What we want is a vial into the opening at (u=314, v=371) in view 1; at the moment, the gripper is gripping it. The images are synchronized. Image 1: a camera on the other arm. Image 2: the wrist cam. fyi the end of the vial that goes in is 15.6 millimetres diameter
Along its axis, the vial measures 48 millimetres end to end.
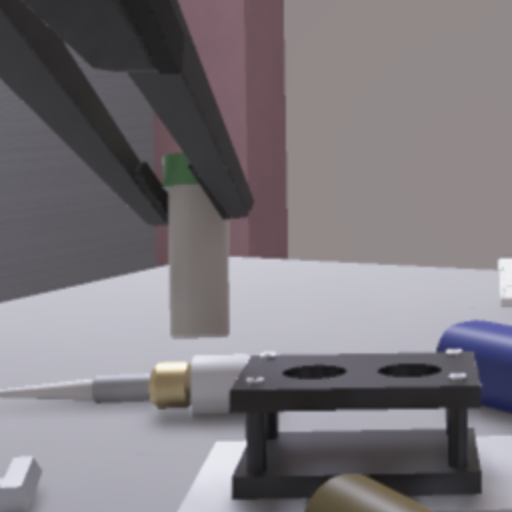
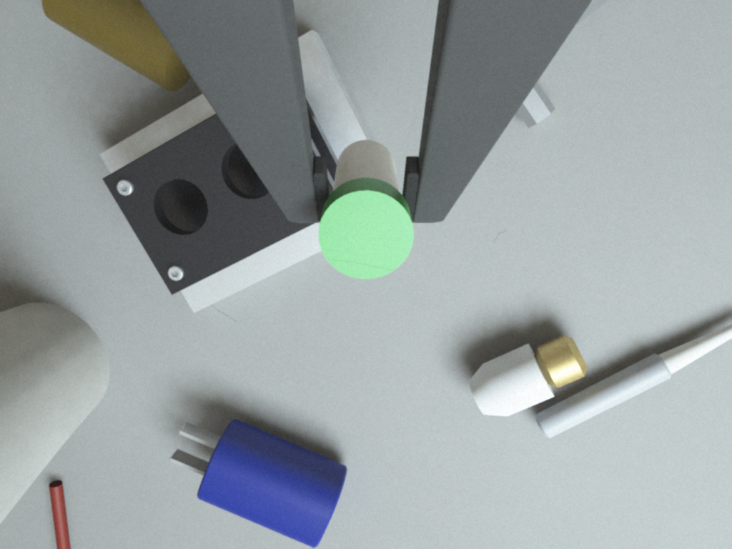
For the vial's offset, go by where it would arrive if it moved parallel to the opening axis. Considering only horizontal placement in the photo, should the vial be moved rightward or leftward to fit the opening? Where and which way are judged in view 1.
It should be moved rightward.
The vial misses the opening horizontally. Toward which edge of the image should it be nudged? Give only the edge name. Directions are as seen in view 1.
right
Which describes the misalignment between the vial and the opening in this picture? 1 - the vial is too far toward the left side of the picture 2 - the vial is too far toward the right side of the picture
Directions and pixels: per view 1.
1
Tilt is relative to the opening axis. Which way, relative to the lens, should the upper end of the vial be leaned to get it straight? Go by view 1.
Toward the lens
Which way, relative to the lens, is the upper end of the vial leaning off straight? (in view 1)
Away from the lens
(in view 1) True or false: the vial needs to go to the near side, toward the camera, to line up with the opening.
True
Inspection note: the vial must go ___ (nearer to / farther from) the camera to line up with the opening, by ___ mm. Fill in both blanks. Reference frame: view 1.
Nearer to, 18.0 mm
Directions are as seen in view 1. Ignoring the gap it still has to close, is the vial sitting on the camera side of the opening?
No
